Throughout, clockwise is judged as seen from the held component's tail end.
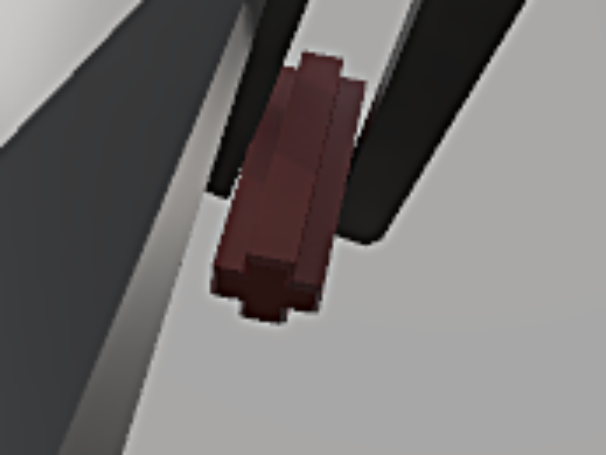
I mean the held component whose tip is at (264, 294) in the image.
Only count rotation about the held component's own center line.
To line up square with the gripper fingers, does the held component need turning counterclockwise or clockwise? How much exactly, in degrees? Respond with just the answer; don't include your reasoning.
counterclockwise, 13.2°
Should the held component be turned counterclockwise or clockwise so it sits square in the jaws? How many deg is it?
counterclockwise, 13.2°
